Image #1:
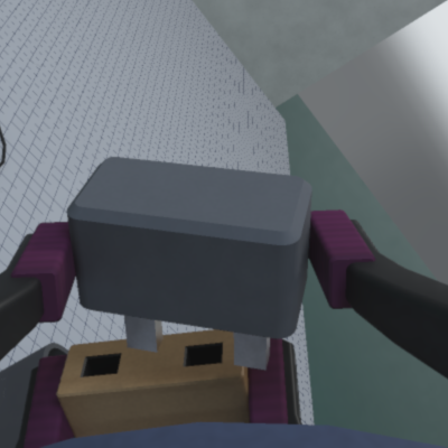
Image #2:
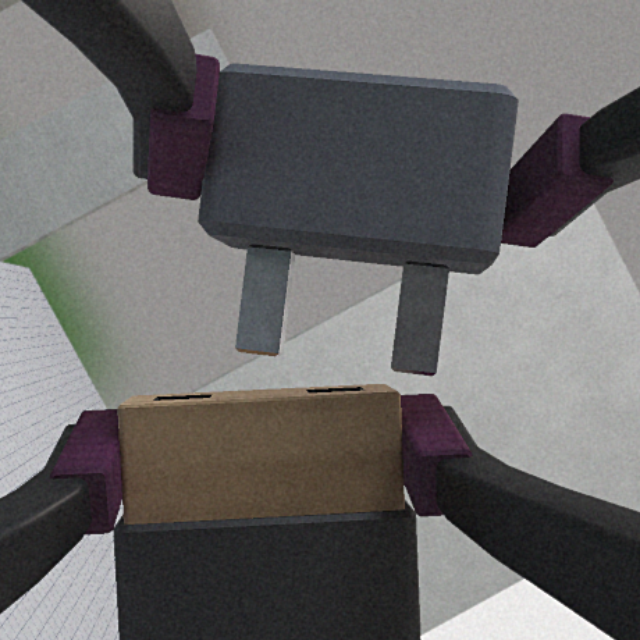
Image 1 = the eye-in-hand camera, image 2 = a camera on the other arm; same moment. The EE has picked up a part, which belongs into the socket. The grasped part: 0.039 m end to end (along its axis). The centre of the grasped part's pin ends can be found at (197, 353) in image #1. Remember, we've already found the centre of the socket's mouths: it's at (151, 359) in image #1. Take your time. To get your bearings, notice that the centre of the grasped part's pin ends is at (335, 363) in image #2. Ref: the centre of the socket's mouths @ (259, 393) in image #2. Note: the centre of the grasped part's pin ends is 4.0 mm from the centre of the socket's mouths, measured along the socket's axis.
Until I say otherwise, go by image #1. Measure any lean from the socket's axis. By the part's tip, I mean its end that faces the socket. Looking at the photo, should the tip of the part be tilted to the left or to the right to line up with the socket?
To the right.
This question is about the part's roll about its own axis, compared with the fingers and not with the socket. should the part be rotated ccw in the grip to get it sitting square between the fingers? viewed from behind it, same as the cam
yes
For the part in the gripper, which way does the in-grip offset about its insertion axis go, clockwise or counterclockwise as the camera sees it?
clockwise
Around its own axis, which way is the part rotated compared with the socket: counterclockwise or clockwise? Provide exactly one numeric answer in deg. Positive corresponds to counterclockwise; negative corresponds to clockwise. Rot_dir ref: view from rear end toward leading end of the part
-11
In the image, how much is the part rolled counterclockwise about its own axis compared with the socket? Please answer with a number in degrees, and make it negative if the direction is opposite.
-11
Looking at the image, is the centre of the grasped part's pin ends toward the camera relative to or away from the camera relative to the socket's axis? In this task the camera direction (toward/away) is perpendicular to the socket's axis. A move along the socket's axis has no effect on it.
Toward
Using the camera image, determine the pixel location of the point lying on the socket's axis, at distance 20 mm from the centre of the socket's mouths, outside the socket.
(128, 287)
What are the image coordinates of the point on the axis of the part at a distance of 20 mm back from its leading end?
(194, 274)
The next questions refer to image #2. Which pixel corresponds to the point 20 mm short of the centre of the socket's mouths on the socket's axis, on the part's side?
(252, 254)
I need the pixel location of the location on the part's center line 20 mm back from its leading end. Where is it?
(352, 222)
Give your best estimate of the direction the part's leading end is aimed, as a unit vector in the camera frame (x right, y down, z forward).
[-0.12, 0.99, 0.01]
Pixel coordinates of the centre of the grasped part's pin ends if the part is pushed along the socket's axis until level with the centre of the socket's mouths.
(336, 392)
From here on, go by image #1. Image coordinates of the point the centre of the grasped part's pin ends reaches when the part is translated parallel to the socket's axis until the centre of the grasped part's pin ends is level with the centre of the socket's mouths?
(201, 367)
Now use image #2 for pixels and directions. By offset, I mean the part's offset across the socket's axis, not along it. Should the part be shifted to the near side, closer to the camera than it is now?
No
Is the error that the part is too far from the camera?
No
